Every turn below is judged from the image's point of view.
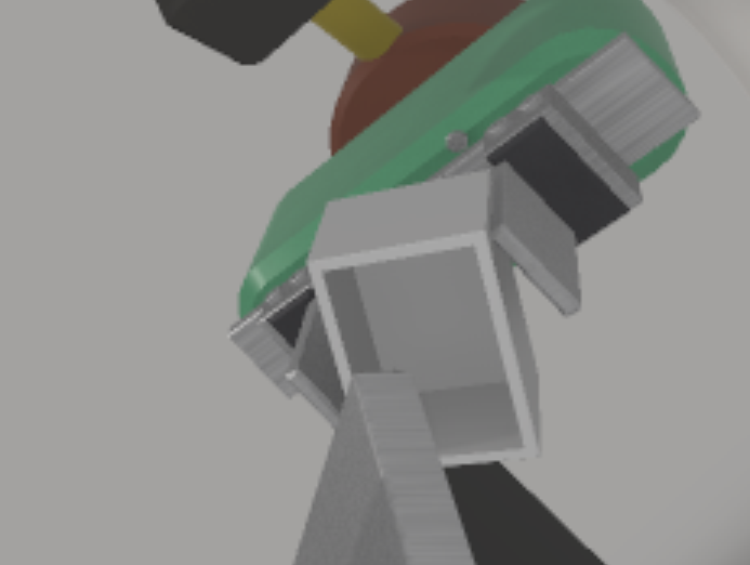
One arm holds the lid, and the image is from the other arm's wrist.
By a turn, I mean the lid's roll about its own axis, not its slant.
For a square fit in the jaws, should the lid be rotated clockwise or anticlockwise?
Anticlockwise
